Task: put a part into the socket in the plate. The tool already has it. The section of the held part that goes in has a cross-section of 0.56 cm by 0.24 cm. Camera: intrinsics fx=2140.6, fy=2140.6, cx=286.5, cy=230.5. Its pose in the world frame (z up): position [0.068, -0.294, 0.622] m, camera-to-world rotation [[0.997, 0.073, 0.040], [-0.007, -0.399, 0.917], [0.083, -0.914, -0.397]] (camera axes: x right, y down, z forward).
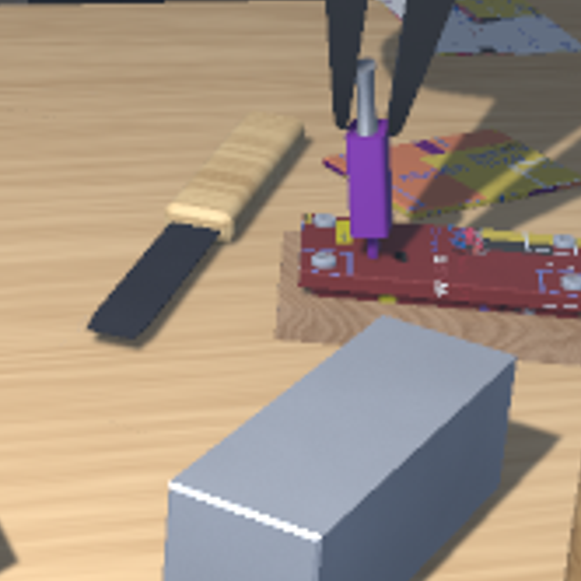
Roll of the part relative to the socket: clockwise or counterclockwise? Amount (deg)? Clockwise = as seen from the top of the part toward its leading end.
Unclear from this view: probably between 47.0° clockwise and 22.0° counterclockwise. I'd look again from closer, or from another side.

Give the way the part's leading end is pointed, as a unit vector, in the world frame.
[0.14, -0.02, -0.99]

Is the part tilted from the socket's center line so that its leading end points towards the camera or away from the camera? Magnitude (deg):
Towards, 0.1°

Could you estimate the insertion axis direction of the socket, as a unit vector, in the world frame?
[0.00, 0.00, -1.00]

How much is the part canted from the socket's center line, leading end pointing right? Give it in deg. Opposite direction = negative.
8.1

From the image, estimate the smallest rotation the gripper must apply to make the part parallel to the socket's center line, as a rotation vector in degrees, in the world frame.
[1, 8, 0]
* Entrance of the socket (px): [400, 257]
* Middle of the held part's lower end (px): [373, 254]
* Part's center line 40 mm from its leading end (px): [365, 95]

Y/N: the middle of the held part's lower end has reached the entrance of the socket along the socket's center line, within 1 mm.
Yes
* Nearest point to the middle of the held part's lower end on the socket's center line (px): [400, 255]
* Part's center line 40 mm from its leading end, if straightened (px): [390, 96]
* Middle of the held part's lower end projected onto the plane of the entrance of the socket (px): [373, 255]
